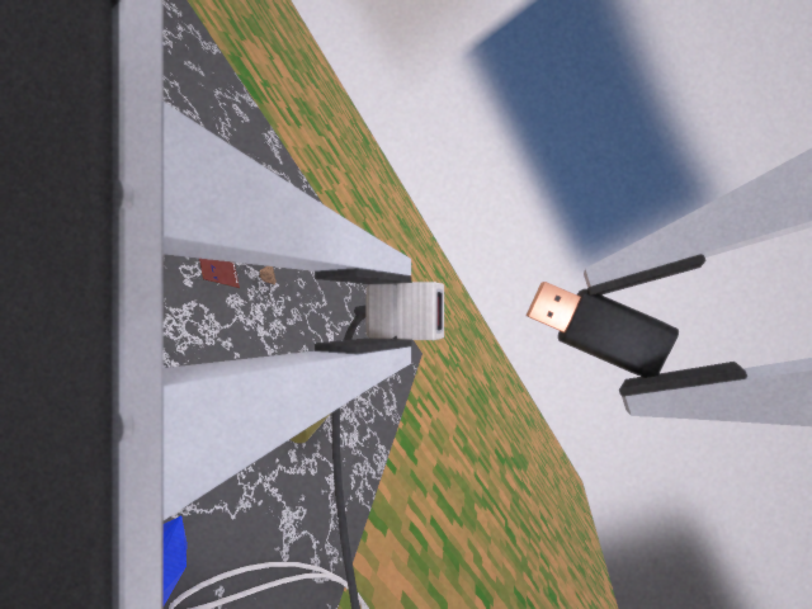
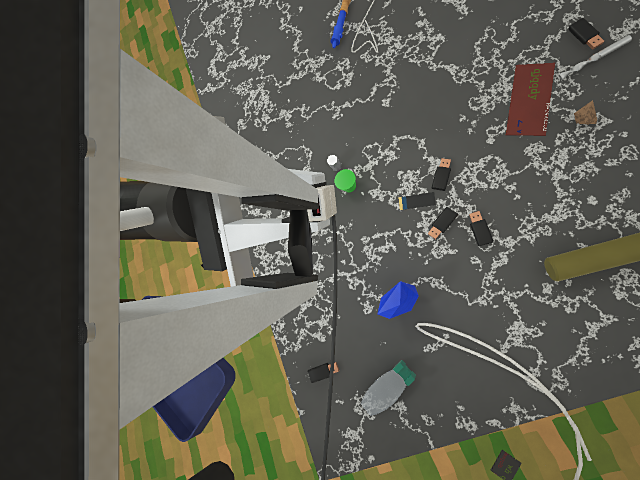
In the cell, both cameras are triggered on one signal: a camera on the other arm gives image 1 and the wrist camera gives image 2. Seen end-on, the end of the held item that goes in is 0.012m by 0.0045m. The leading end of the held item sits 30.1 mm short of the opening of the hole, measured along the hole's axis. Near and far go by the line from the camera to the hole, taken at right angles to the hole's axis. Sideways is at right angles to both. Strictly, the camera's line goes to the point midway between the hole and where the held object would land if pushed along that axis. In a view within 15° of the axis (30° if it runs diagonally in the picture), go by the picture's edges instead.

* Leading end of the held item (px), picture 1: (534, 298)
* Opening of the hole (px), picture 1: (439, 311)
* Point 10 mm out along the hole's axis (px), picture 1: (468, 311)
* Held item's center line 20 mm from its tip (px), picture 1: (594, 324)
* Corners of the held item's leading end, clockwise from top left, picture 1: (541, 281), (544, 281), (528, 316), (525, 315)
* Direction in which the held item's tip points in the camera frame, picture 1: [-0.91, -0.40, 0.06]
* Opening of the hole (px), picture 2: (315, 205)
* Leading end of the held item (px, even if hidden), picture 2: (301, 207)
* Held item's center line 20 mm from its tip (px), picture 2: (301, 230)
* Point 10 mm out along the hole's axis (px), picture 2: (309, 208)
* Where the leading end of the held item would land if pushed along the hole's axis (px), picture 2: (320, 198)
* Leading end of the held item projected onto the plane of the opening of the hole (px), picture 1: (442, 299)

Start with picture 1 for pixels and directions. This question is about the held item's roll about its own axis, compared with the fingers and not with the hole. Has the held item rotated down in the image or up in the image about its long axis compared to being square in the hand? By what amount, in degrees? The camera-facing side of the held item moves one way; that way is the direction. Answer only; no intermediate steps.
12 degrees down

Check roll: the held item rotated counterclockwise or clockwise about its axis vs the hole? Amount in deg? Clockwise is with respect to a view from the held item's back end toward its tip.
1 degree clockwise

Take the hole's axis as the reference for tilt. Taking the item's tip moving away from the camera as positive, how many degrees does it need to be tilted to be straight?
18°

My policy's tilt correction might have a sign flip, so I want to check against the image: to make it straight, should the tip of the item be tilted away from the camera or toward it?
The tip should be tilted away from the camera.

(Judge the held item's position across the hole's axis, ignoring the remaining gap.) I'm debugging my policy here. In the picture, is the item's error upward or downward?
Upward

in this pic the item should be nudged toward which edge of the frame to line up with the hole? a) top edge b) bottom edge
b

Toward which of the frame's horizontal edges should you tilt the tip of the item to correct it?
Toward the bottom edge

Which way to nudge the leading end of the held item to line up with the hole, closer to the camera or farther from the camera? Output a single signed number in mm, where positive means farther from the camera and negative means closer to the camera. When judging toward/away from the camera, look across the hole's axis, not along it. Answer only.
-4

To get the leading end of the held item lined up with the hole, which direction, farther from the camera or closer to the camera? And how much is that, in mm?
4 mm closer

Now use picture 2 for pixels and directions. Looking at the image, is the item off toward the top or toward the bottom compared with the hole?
It's off toward the top of the image.
